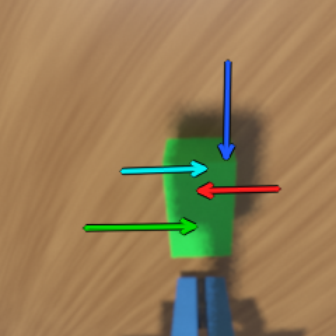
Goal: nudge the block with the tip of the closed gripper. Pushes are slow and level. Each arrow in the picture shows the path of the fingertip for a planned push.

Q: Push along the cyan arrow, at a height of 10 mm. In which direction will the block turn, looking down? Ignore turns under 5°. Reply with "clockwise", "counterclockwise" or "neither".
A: clockwise
